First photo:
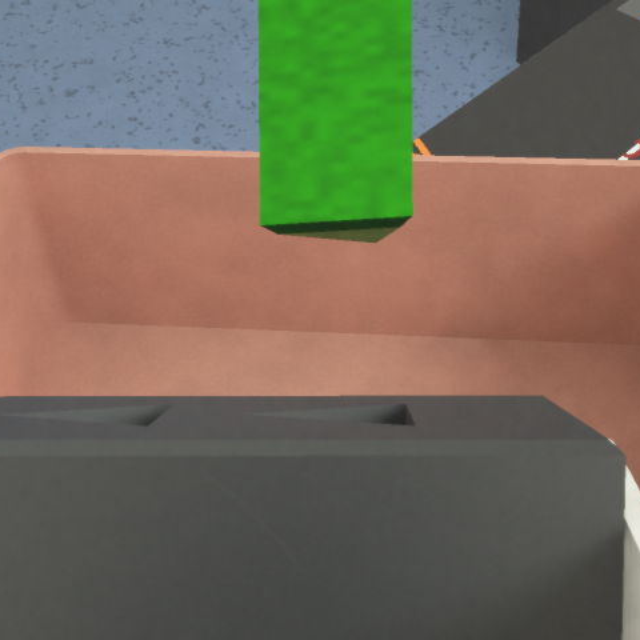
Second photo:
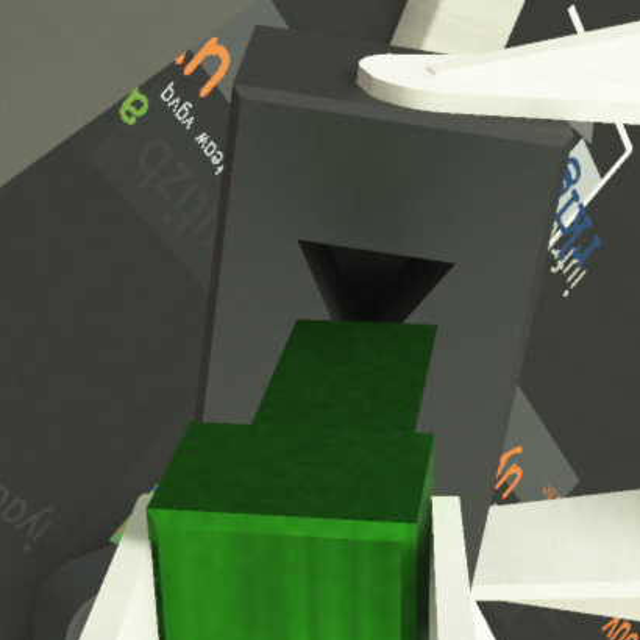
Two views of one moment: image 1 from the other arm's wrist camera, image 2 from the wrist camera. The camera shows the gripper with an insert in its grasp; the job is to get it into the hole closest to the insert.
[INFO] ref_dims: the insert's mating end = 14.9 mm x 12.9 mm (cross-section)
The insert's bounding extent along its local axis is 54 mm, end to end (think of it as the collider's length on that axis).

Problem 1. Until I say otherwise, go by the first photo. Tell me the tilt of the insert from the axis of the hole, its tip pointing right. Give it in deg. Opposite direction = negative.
0
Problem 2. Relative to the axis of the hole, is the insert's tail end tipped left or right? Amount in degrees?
0 degrees
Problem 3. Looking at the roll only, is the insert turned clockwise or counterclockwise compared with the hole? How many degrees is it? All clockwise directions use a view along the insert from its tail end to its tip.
Counterclockwise, 9 degrees
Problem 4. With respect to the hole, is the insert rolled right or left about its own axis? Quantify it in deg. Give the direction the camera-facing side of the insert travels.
Right, 9 degrees
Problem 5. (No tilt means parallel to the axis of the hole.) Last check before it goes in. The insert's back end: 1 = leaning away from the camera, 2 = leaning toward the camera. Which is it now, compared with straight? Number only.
1
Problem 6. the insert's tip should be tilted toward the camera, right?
no
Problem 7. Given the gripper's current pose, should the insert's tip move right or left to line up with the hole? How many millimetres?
Right, 0.3 mm
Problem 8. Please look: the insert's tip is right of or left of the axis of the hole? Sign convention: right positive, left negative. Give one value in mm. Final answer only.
-0.3
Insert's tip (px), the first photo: (351, 235)
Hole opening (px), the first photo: (354, 414)
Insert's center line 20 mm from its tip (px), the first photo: (349, 20)
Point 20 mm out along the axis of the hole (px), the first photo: (354, 201)
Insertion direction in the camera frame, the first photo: [0.01, 0.99, 0.11]
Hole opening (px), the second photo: (369, 294)
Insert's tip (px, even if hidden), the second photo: (368, 356)
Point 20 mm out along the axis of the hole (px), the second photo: (365, 365)
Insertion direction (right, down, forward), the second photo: [0.05, -0.48, 0.88]
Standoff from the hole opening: 16.8 mm
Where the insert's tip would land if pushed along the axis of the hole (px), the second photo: (370, 297)
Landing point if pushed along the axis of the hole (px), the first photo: (351, 414)
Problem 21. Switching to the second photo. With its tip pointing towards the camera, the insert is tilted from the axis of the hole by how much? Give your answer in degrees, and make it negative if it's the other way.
0
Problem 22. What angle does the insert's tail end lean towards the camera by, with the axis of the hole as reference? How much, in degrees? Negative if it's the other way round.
0
